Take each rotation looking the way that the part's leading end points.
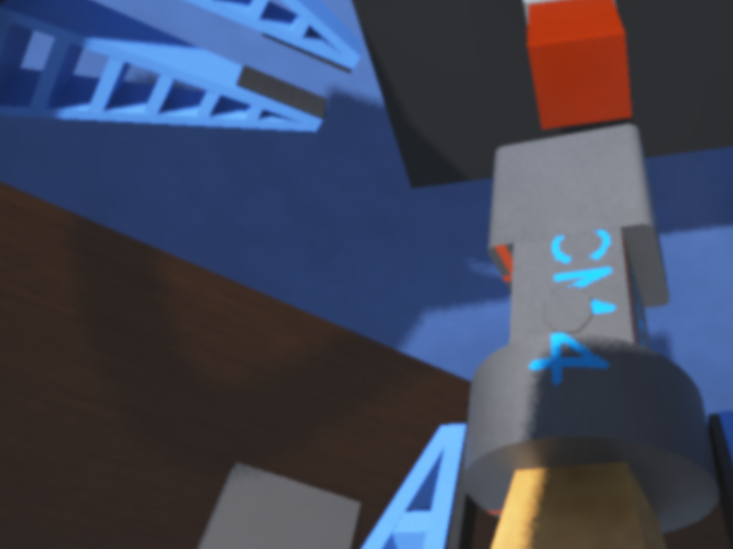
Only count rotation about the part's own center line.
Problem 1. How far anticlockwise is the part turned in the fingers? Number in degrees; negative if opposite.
+9

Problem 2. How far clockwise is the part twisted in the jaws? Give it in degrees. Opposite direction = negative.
-9
